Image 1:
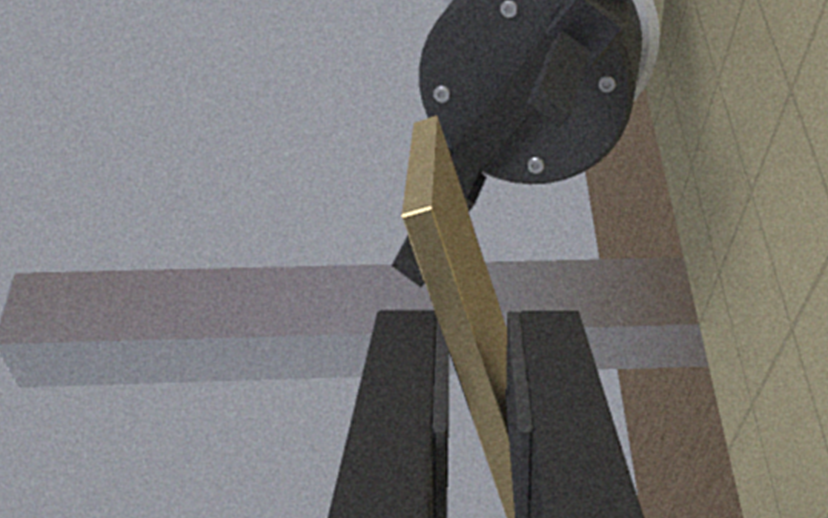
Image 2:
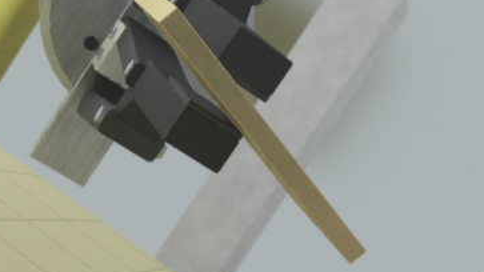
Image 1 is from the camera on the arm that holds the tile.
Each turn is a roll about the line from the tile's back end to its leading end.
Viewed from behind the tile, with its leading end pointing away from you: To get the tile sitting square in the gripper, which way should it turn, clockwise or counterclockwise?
clockwise
